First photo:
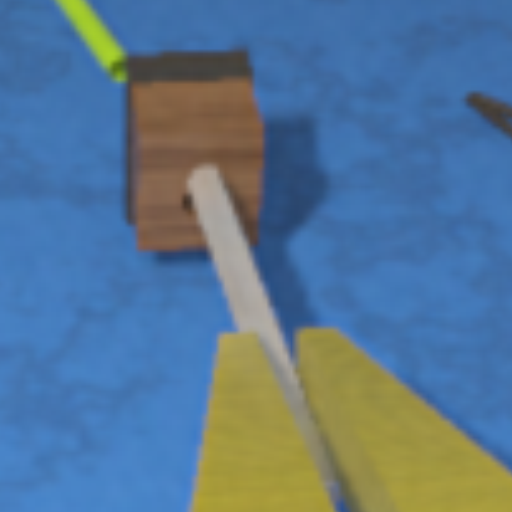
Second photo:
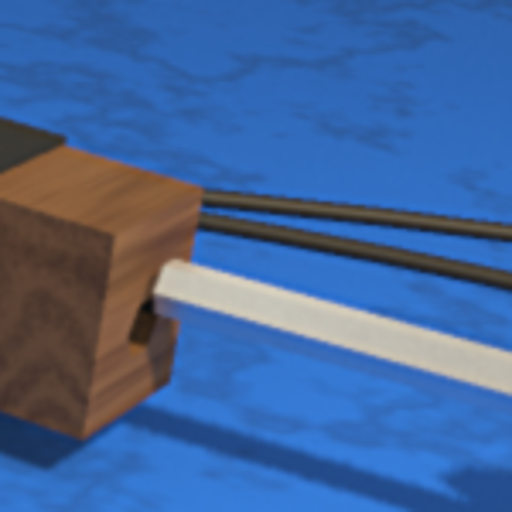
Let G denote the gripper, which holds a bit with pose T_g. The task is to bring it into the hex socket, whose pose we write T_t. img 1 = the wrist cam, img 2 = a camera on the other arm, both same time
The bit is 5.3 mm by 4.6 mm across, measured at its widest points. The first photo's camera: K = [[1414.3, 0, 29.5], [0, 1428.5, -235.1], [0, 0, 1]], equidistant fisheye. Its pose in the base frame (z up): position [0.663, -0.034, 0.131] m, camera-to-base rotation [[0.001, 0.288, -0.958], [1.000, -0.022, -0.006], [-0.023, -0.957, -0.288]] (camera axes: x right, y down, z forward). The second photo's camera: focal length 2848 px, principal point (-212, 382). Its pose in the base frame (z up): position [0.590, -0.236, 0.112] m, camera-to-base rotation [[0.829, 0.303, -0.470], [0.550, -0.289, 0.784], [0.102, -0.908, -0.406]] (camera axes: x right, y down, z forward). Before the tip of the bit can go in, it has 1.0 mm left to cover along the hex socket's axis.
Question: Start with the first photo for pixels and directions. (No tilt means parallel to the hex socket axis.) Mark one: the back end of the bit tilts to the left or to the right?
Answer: right
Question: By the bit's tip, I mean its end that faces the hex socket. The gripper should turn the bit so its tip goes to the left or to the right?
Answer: So the tip goes to the right.
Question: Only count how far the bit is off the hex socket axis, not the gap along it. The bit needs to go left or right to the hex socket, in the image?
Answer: Left
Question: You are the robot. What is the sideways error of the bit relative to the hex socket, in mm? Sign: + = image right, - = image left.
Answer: +0.9 mm
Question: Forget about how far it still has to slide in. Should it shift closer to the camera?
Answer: No
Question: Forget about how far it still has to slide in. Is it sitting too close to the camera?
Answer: Yes
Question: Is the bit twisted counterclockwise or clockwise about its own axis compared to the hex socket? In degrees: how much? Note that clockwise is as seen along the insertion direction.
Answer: Clockwise, 3 deg
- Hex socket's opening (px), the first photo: (202, 201)
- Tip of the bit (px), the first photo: (204, 179)
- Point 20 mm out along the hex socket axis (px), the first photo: (218, 285)
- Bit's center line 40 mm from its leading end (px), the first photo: (271, 360)
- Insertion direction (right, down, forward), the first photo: [0.00, -0.29, 0.96]
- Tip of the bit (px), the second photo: (161, 285)
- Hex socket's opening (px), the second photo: (143, 326)
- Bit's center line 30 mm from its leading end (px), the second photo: (481, 375)
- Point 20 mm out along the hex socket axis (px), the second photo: (343, 392)
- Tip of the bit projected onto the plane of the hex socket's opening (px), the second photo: (151, 281)
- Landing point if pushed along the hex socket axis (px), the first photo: (203, 175)
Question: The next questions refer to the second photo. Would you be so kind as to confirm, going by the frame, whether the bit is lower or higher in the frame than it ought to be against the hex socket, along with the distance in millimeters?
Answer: Higher, 4.1 mm
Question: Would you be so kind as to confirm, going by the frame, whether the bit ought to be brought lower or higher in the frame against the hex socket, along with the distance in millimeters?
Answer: Lower, 4.1 mm
